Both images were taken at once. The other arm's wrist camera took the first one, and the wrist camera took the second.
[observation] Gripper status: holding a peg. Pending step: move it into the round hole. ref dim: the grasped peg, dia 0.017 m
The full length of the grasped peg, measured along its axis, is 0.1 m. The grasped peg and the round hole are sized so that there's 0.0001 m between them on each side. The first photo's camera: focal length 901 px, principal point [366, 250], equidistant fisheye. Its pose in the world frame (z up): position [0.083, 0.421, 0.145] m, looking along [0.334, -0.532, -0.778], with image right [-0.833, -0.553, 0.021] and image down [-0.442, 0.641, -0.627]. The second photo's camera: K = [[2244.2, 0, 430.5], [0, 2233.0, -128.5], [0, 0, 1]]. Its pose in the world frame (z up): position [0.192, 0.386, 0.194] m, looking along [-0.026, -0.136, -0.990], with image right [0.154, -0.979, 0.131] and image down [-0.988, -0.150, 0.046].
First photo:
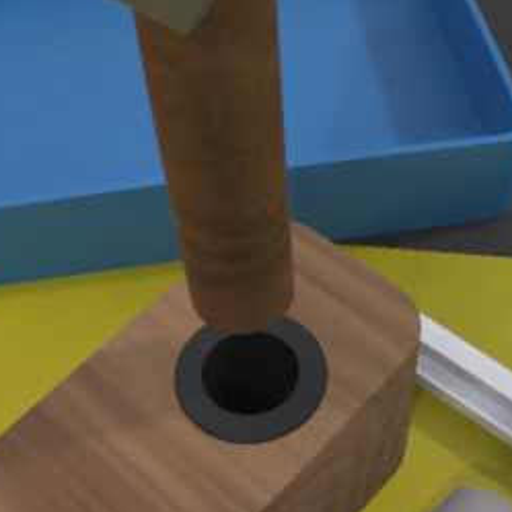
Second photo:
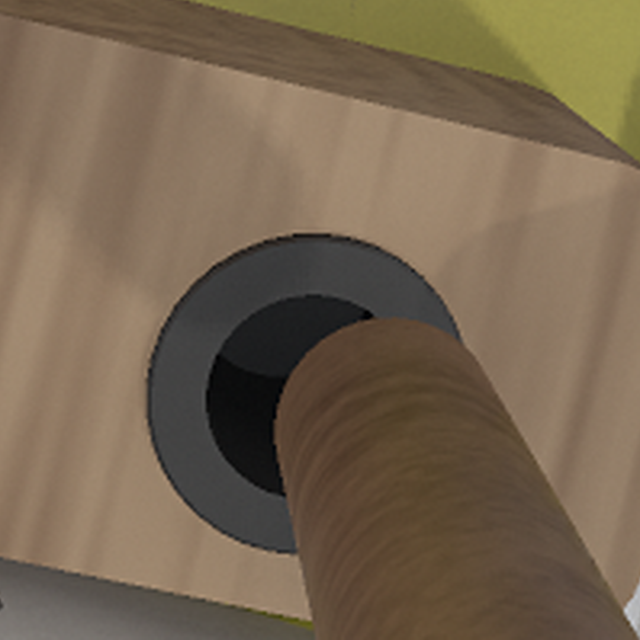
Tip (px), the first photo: [242, 290]
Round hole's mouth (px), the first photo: [250, 371]
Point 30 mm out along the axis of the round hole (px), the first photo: [233, 266]
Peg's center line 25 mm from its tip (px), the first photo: [227, 184]
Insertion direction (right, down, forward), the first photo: [-0.02, 0.63, 0.78]
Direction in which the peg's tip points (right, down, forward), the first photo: [-0.02, 0.63, 0.78]
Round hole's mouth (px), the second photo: [310, 397]
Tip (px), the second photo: [387, 428]
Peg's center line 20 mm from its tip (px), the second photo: [420, 515]
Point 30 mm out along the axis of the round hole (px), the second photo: [343, 516]
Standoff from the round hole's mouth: 17.1 mm
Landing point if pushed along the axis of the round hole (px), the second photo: [364, 368]
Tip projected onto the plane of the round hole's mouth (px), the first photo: [251, 347]
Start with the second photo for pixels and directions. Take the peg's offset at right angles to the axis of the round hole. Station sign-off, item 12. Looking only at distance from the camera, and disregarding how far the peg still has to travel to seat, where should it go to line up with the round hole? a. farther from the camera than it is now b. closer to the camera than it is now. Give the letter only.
a
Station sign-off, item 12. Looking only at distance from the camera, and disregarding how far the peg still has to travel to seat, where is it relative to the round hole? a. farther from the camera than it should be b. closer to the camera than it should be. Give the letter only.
b
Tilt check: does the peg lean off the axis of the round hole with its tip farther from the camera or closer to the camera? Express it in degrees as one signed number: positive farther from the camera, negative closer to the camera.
0
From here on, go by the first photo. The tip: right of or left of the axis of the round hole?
Right
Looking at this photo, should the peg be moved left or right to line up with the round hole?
It should be moved left.
